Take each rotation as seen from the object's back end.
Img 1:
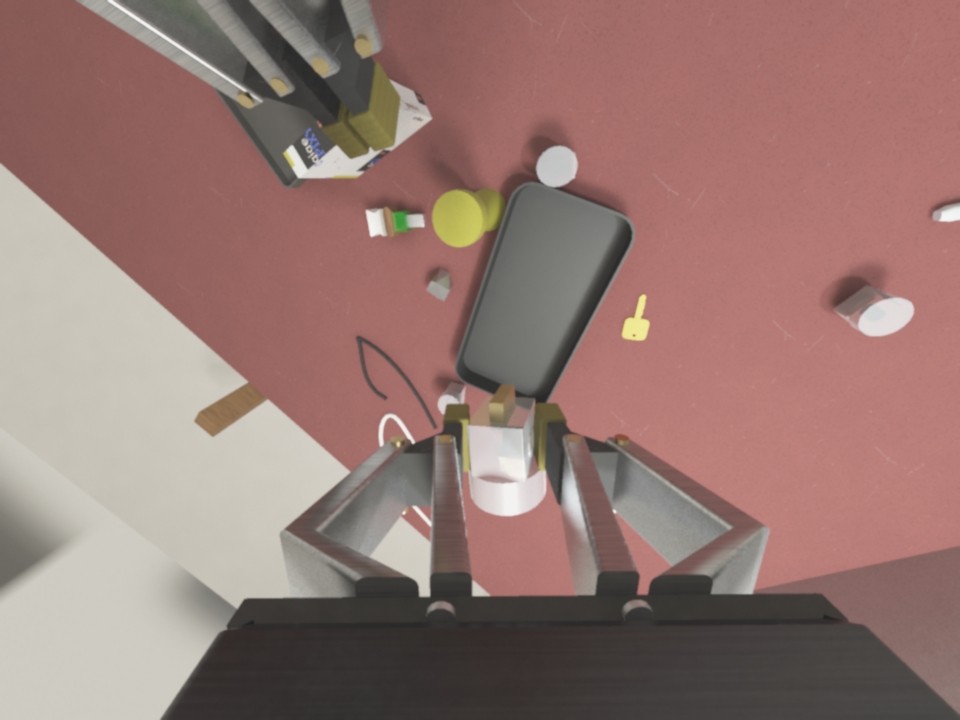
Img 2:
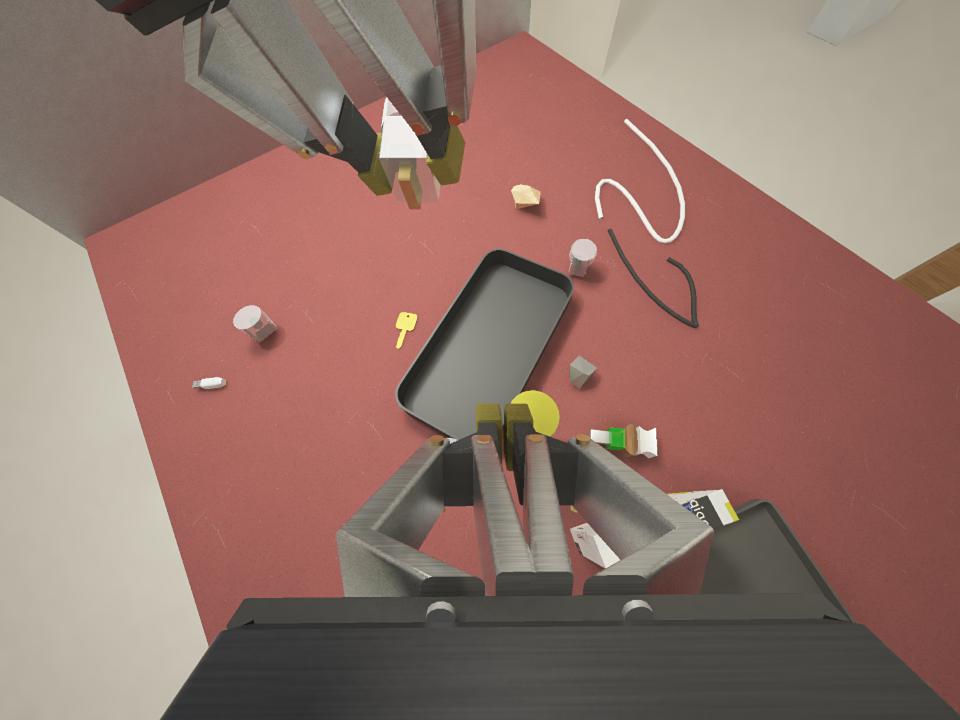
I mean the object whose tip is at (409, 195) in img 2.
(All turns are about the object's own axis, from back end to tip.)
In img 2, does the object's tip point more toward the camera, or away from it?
Toward
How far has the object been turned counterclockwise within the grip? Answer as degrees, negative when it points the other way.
+17.6
